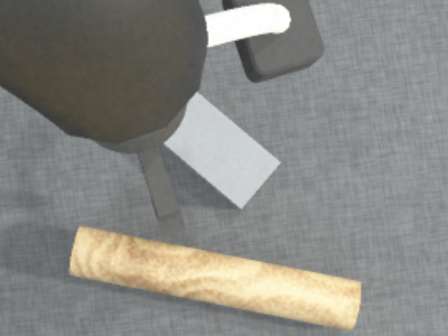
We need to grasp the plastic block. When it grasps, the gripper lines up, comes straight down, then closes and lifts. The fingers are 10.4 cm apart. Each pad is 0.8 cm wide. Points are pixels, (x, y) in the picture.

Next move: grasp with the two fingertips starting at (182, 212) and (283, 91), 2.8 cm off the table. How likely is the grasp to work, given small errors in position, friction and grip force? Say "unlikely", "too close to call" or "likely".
unlikely
